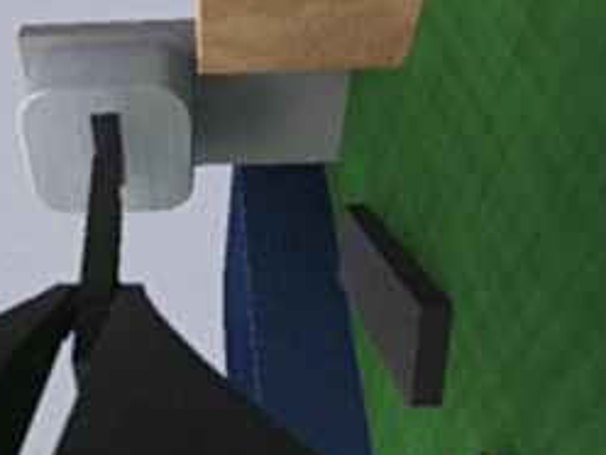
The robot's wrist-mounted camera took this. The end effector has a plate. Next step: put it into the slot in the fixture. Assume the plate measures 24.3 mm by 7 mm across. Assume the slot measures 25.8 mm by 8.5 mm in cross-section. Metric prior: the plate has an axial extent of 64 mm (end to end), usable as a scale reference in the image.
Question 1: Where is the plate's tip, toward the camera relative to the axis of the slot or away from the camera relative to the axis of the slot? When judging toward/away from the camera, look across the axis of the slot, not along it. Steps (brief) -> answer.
Tip at (108, 187), slot at (108, 151)
Gap along the axis ≈ 10.4 mm
Pushed straight in, it lands at (110, 165)
Its miss has a component of 13.9 px away from the camera
Scale that way ≈ 2.76 px/mm
Offset = 13.9 / 2.76 = 5.0 mm
So: Away
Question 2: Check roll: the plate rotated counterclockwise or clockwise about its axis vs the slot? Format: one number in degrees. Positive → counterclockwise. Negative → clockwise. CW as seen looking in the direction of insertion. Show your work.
Across its tip, its midline runs from (96, 187) to (120, 187)
Matched to the slot, that would run from (96, 187) to (120, 186)
So it's rolled about 2° clockwise
So: -2
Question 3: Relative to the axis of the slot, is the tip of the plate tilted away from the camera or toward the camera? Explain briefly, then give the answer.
If it were straight, the plate would be seen about 38° from end-on
It's seen about 43° from end-on
Its rear end leans 43 - 38 = 5° away from the camera, so its tip points toward the camera
So: Toward
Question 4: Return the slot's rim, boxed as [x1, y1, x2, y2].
[89, 112, 126, 186]
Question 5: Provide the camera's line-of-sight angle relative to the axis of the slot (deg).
35°
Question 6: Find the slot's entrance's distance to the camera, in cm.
19.0 cm
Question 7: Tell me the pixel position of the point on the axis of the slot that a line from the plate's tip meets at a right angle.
(106, 172)
